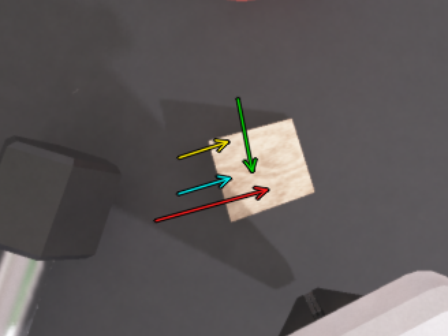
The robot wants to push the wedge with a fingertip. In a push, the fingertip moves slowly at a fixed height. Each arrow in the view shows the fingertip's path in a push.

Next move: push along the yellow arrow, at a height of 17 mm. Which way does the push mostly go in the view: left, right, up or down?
right

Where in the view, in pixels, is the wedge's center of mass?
[252, 170]

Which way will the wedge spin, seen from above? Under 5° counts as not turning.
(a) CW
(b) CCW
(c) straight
a
